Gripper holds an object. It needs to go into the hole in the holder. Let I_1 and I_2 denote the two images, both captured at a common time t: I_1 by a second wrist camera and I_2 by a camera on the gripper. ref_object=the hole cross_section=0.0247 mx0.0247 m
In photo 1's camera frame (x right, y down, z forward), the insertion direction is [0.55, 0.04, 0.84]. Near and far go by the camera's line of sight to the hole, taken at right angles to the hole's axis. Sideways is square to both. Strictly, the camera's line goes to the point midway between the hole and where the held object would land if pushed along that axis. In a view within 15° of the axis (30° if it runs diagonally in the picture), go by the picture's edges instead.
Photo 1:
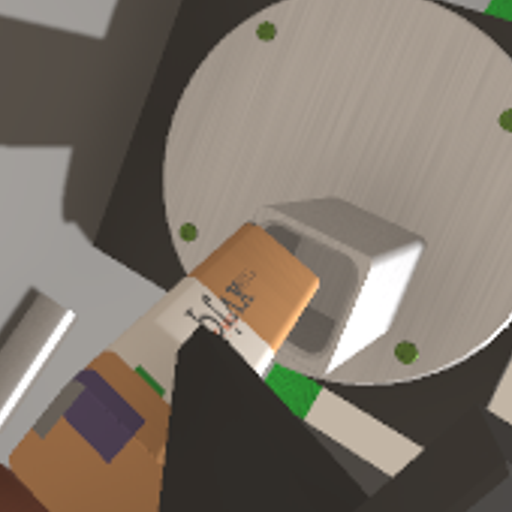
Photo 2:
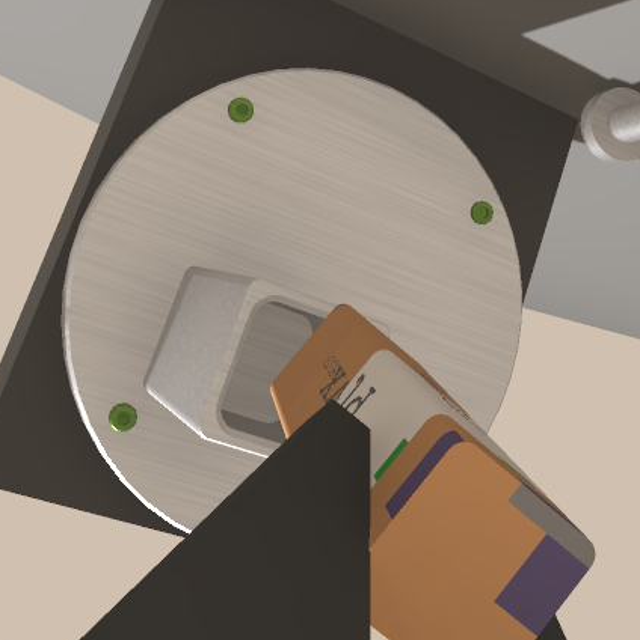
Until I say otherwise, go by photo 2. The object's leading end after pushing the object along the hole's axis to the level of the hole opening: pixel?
(317, 368)

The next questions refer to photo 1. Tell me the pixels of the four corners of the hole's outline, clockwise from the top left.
(265, 219), (358, 266), (317, 361), (229, 308)

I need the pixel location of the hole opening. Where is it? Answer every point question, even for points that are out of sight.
(290, 288)

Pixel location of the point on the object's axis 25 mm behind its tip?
(219, 325)

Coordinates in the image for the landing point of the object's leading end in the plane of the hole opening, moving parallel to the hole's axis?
(284, 272)

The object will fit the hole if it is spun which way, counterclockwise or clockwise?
counterclockwise

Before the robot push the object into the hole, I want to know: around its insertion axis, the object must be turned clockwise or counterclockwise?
Counterclockwise

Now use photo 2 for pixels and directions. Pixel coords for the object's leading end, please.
(347, 380)

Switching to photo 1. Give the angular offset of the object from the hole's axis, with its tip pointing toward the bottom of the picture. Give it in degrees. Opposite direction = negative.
-13

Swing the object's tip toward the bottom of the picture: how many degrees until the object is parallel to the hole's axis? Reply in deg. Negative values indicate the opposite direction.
13

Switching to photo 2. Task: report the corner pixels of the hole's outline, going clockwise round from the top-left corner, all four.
(263, 296), (375, 336), (334, 460), (216, 424)

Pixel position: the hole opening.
(298, 379)

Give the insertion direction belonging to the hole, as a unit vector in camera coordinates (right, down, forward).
[-0.40, 0.08, 0.91]

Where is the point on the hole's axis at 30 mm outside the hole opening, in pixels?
(358, 405)

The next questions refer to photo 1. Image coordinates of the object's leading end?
(258, 280)

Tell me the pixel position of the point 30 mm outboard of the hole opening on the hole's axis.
(238, 308)

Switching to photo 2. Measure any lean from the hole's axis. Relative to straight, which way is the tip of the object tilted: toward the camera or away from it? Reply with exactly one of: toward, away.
away

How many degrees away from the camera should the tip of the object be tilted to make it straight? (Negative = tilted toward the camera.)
-9°

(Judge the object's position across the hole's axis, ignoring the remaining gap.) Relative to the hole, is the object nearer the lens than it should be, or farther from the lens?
Farther
